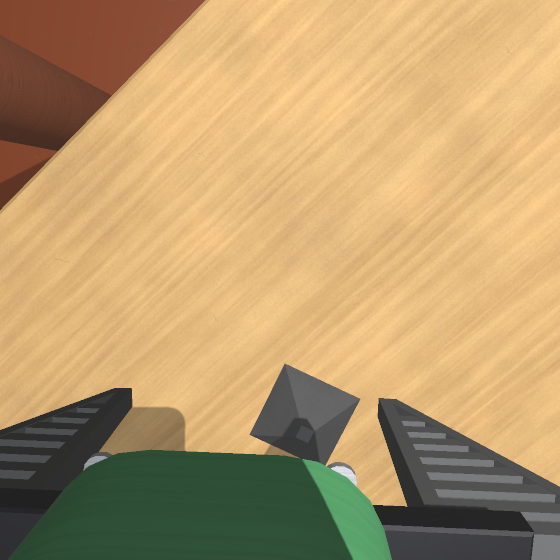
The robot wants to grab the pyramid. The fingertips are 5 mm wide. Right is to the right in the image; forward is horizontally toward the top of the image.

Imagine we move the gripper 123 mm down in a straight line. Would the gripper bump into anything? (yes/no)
yes
